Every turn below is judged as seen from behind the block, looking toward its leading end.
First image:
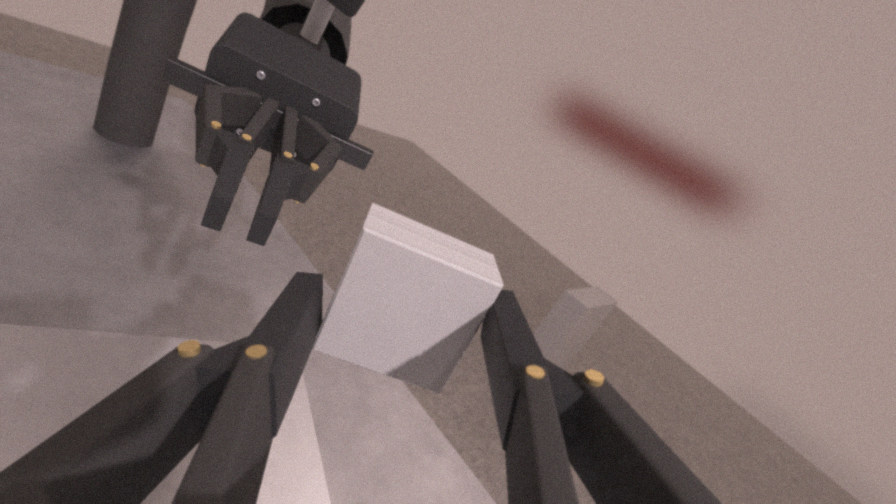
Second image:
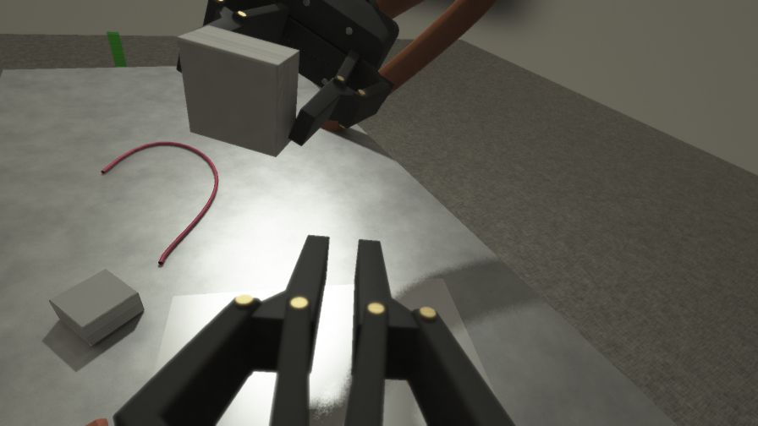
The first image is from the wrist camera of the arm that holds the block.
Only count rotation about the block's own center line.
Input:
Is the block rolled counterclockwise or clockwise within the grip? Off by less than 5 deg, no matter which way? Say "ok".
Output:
Clockwise
